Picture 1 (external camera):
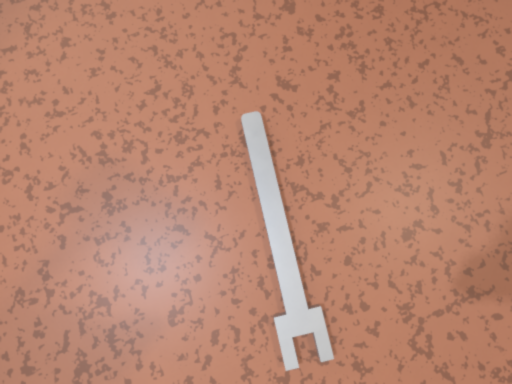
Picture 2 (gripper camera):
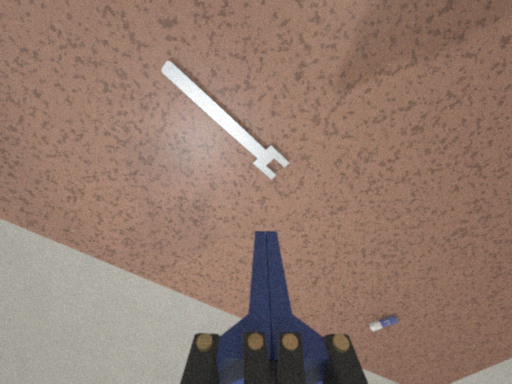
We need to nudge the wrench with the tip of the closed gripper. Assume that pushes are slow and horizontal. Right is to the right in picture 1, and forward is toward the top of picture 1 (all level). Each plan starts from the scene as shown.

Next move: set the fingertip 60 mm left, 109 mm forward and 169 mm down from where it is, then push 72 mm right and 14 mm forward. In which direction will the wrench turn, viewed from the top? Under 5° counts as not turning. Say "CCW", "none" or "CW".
CW

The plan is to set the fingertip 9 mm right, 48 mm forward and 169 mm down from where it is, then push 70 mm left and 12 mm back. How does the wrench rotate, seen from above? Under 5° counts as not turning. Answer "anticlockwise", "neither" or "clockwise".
anticlockwise

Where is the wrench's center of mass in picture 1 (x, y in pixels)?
(280, 243)

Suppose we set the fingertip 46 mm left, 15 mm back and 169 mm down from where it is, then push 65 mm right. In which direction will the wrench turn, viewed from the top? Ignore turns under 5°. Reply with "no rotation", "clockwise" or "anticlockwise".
anticlockwise

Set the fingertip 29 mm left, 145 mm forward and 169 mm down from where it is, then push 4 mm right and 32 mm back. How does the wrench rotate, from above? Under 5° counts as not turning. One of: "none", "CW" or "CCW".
none

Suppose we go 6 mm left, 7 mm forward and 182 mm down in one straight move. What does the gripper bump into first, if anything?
The wrench

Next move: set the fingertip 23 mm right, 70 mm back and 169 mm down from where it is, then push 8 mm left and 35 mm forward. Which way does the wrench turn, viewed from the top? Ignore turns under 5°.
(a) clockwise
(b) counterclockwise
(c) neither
c
